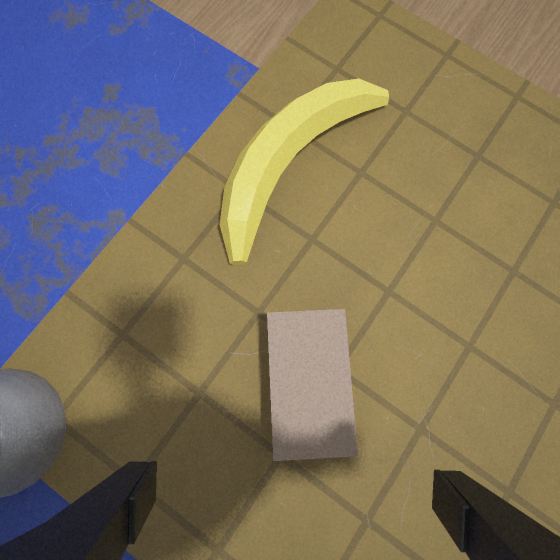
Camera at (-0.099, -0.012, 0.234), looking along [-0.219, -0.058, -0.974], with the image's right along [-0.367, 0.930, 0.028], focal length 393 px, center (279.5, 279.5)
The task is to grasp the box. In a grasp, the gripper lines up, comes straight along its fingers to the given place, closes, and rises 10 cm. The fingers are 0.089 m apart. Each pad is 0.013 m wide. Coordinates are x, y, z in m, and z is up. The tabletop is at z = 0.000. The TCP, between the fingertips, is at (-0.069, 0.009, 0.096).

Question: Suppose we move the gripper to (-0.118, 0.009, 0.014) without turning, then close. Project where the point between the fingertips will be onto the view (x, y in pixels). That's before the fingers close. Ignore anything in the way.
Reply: (317, 352)

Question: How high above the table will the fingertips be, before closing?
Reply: 0.014 m

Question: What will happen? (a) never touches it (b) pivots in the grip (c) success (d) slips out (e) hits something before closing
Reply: c
